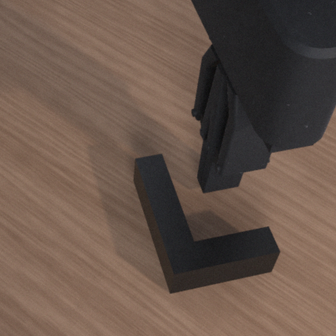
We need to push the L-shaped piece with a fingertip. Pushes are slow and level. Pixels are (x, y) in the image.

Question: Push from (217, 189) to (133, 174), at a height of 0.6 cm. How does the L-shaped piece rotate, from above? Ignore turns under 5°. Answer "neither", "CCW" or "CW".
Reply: CCW
